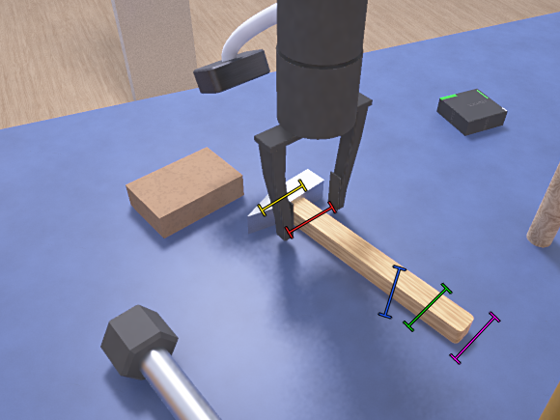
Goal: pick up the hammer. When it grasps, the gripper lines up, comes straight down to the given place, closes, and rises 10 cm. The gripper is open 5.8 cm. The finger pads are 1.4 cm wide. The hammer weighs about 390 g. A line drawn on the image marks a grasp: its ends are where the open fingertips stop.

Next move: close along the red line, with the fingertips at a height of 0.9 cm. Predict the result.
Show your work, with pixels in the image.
Open fingertips: (289, 232) and (332, 207)
Way in: clear.
The fingers overlap it by 0.9 cm from their tips.
Width at the pads: 2.2 cm
Once gripped, the pads press on it head-on.
Weight: about 390 g
Center of mass: (299, 206), 2.1 cm horizontally from the middle of where it's gripped
The pads can hold that.
Answer: It's held firmly, and lifts cleanly.
